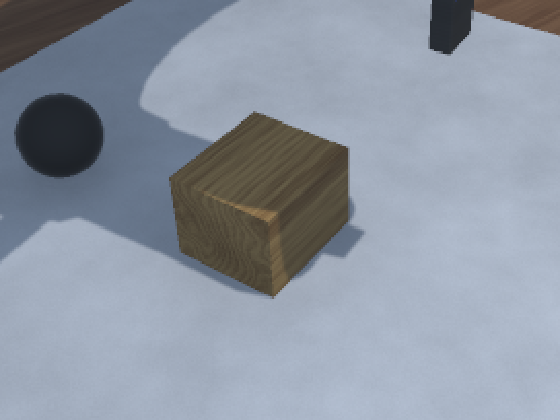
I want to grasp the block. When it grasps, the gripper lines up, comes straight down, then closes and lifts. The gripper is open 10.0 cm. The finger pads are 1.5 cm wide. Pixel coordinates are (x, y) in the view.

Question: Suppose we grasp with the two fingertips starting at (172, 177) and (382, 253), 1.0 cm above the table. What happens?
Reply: It's held firmly, and lifts cleanly.
